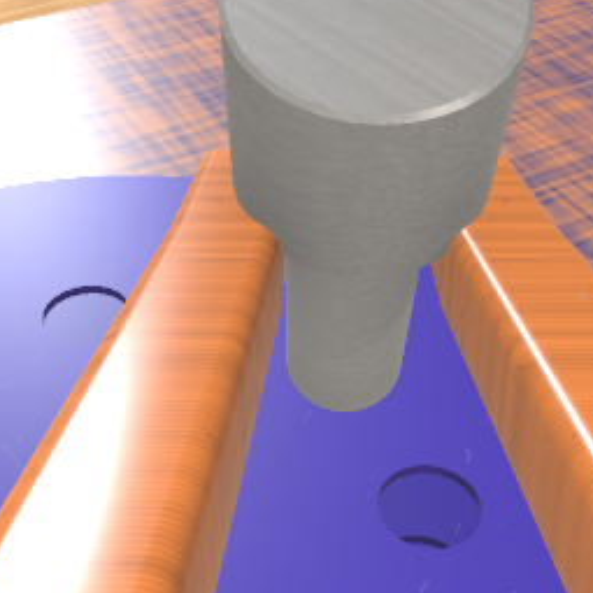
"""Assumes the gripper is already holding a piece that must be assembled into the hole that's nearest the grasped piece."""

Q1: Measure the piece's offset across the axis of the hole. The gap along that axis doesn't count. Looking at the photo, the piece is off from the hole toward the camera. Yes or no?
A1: Yes
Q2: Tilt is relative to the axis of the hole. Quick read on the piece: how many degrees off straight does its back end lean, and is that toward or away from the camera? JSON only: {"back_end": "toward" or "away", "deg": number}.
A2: {"back_end": "toward", "deg": 21}
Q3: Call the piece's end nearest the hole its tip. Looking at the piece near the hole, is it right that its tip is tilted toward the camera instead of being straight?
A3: No
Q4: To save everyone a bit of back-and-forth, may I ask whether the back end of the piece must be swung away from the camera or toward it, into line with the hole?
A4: Away
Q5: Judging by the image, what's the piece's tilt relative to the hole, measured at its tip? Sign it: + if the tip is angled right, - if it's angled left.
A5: -2°
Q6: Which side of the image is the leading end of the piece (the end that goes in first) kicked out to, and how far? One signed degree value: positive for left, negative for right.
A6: 2°
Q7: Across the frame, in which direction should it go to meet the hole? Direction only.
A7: right
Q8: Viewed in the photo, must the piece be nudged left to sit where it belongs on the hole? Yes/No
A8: No
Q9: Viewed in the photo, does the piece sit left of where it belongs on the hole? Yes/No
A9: Yes
